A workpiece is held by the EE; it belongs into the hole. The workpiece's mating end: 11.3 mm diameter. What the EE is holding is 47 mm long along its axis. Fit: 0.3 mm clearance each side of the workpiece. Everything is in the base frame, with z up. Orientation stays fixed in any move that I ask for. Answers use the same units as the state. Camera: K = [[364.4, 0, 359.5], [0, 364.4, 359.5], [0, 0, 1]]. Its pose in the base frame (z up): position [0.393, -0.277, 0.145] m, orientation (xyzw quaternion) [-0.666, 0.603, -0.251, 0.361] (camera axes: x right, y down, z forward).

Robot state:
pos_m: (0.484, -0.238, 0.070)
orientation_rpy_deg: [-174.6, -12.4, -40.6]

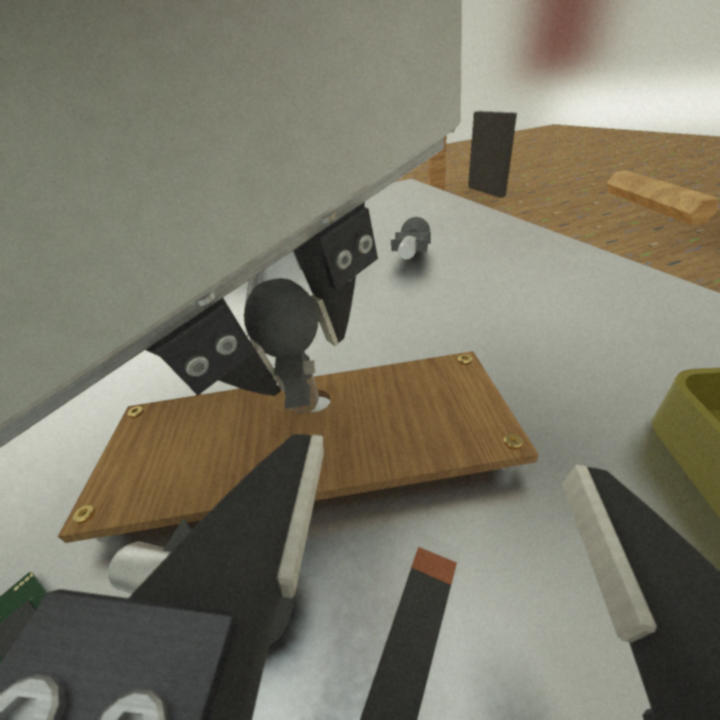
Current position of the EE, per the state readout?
(0.484, -0.238, 0.070)
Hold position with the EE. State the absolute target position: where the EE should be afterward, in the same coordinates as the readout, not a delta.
(0.484, -0.238, 0.070)
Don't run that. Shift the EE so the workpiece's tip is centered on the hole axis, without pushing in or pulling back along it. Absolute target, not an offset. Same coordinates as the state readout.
(0.489, -0.240, 0.070)
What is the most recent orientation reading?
[-174.6, -12.4, -40.6]
